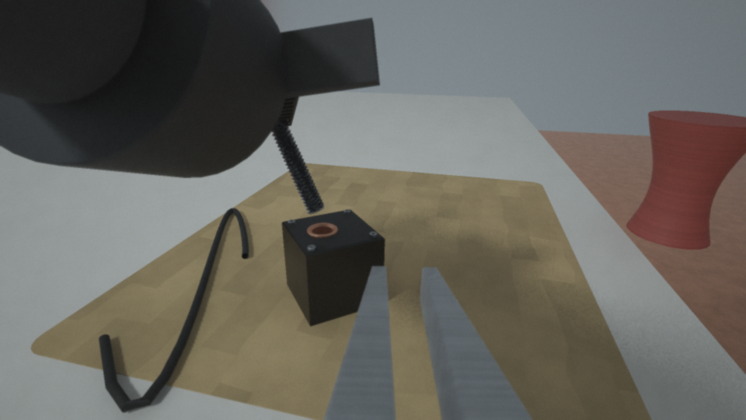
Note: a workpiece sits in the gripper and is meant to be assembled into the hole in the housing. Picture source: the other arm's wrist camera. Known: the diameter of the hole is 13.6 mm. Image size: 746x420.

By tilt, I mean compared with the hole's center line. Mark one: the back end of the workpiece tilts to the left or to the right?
left
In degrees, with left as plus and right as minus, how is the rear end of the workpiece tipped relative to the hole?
+20°
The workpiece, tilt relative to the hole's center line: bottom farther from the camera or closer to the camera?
closer
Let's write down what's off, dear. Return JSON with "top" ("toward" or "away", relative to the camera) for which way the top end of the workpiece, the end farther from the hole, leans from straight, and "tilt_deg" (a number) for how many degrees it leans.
{"top": "away", "tilt_deg": 4}
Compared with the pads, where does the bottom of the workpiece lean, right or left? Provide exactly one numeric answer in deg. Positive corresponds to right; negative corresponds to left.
12
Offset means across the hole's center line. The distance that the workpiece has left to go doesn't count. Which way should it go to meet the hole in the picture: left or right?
Right
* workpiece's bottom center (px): [316, 209]
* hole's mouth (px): [322, 229]
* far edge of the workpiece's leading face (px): [316, 207]
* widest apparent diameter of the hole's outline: 21 px
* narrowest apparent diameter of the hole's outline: 9 px
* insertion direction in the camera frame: [-0.01, 0.92, 0.39]
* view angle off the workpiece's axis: 73°
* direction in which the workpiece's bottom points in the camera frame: [0.35, 0.87, 0.35]
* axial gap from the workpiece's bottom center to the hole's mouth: 13.9 mm
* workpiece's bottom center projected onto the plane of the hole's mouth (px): [317, 229]
